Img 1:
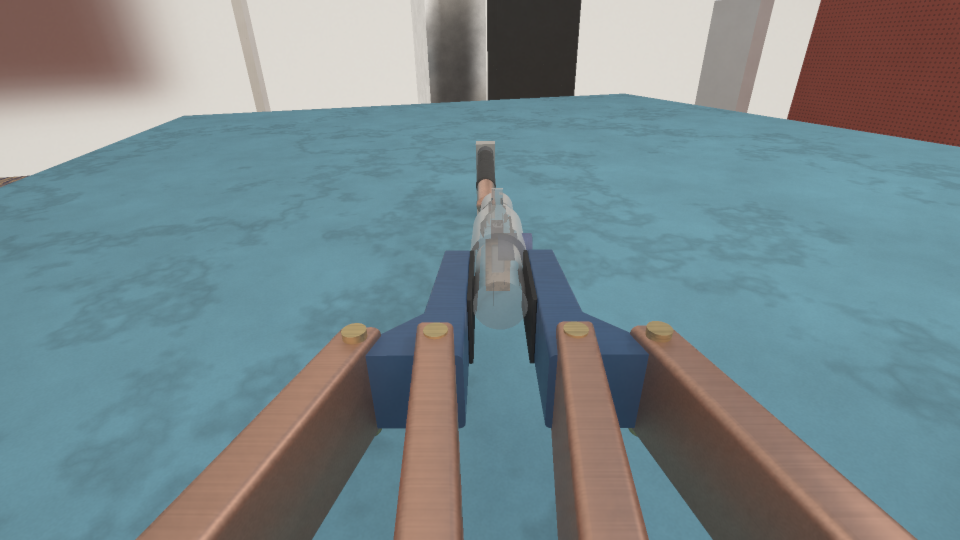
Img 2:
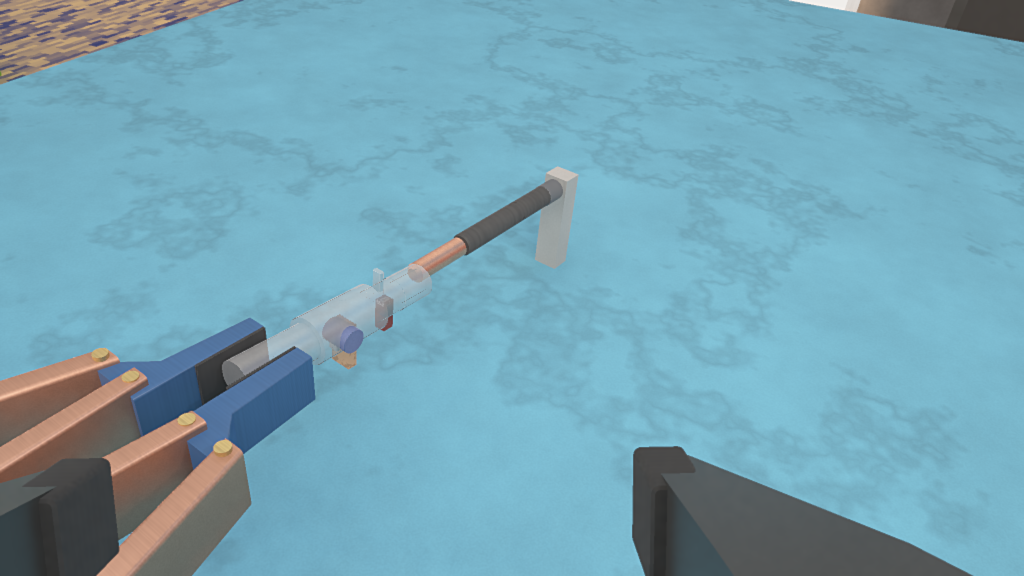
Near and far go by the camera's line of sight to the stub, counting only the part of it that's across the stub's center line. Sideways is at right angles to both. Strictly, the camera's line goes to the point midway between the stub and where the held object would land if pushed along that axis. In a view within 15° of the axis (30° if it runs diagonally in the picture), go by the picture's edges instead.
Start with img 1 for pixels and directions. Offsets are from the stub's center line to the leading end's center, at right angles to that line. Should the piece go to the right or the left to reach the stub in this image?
The left
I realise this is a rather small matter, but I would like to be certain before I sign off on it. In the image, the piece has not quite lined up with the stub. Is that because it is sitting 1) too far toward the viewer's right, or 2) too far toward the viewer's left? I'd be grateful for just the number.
1
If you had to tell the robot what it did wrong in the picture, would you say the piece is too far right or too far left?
I'd say it's too far right.
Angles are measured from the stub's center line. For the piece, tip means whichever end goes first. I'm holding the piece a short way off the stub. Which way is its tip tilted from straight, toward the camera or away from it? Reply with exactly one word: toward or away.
away
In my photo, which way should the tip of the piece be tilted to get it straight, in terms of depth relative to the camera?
Toward the camera
